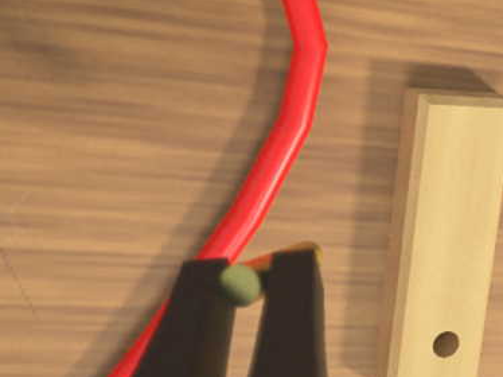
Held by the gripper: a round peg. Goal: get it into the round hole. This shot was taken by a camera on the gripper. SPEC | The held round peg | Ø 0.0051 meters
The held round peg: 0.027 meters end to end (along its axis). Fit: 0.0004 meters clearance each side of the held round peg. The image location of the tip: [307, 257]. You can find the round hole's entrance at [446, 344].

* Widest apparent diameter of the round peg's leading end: 33 px
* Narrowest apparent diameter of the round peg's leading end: 31 px
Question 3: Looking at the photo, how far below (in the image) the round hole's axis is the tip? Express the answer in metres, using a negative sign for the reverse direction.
-0.0320
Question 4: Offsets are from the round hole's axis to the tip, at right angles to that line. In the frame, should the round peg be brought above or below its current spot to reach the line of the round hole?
Below
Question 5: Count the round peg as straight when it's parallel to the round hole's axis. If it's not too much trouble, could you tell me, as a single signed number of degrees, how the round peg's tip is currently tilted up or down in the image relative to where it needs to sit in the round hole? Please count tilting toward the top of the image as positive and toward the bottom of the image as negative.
-14°
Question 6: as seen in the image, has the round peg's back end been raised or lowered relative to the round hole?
it's been raised.
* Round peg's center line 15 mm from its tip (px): [274, 271]
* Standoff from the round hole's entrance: 0.0236 m
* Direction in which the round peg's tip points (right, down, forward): [0.24, 0.04, 0.97]
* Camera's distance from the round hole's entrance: 16.3 cm
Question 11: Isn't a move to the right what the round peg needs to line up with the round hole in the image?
Yes
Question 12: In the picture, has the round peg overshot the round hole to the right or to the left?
It has overshot to the left.
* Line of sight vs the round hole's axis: 36°
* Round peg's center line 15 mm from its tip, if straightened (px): [331, 298]
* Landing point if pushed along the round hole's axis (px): [279, 209]
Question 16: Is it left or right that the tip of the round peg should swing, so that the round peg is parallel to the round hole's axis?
Left
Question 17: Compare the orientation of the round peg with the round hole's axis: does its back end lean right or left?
Left
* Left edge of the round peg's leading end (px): [291, 258]
